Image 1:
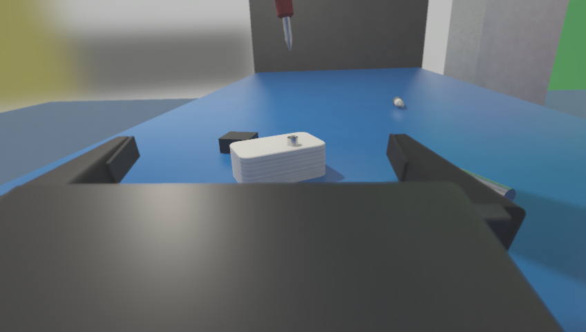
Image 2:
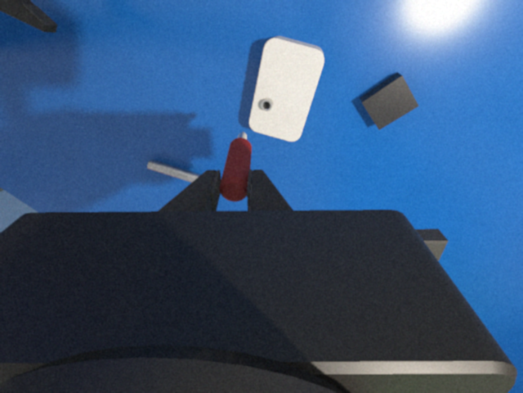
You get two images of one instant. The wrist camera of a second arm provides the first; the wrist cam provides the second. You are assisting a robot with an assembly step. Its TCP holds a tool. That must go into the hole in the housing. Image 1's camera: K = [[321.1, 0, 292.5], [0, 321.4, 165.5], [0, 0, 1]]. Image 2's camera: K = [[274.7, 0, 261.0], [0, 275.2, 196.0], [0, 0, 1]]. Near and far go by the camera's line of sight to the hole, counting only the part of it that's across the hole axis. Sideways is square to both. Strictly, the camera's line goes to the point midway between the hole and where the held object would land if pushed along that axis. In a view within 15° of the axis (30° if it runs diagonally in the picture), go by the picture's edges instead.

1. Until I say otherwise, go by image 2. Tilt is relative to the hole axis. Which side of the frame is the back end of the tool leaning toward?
Right
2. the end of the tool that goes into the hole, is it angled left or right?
left
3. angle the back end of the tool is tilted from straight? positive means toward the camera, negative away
+5°
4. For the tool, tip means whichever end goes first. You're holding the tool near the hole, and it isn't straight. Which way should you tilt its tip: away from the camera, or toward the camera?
toward
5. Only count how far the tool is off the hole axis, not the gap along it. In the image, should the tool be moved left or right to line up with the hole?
Right
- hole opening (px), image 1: (292, 137)
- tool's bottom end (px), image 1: (290, 51)
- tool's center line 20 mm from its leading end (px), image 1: (286, 24)
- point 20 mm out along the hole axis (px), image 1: (291, 115)
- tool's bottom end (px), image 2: (243, 132)
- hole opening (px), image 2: (266, 105)
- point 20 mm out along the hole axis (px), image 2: (262, 111)
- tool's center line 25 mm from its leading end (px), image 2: (240, 146)
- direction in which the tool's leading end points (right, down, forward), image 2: [0.00, -0.54, 0.84]
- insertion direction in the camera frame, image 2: [0.17, -0.54, 0.82]
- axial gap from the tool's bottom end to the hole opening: 74.1 mm
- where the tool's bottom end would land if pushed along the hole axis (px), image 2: (261, 103)
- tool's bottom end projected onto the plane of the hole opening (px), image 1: (293, 138)
